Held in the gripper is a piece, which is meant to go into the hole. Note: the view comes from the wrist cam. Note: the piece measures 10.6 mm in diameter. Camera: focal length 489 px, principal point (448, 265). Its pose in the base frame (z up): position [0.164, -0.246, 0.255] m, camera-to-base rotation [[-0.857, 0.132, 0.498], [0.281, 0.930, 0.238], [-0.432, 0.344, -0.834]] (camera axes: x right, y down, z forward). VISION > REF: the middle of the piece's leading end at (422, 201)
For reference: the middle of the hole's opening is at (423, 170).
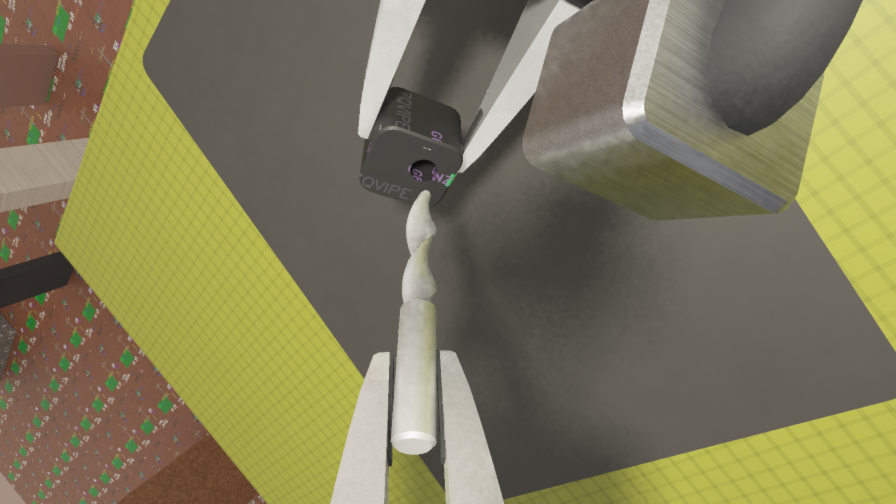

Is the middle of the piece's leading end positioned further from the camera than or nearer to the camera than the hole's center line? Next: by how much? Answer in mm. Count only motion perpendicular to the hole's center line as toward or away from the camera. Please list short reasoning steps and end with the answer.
Leading end at (422, 201), hole at (423, 170)
Gap along the axis ≈ 26.8 mm
Pushed straight in, it lands at (423, 154)
Its miss has a component of 15.9 px nearer to the camera
Scale that way ≈ 1.95 px/mm
Offset = 15.9 / 1.95 = 8.2 mm
Final answer: 8.2 mm nearer
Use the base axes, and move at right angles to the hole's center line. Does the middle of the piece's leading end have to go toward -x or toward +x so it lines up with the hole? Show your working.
Move to the right ≈ 0.2 mm, along [-0.83, 0.31, -0.47]
Move further from the camera ≈ 8.1 mm, along [0.52, 0.75, -0.41]
x: 0.2 × -0.83 + 8.1 × 0.52 = 4.0 mm
Final answer: +x
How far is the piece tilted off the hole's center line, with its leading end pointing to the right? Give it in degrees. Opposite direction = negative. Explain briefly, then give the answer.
Leading end at (422, 201)
50 mm back along its center line: (418, 306)
If it were straight, that would be at (420, 317)
The difference has a component of 1.8 px to the left
At about 3.38 px/mm, that's 1.8 / 3.38 = 0.5 mm
Its rear end leans asin(0.5 / 50) = 1° that way, so its leading end points to the right
Final answer: 1
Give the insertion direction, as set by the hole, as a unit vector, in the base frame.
[0.23, -0.58, -0.78]
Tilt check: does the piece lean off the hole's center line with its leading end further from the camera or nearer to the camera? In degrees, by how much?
6 deg further
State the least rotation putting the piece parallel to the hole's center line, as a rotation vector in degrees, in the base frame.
[-5, 1, -3]
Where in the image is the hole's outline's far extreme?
(423, 181)
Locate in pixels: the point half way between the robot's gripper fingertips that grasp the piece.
(414, 355)
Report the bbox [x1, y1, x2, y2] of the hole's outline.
[409, 159, 437, 181]
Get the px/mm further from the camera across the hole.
1.9
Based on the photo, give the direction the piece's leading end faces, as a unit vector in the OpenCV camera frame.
[-0.01, -0.71, 0.71]
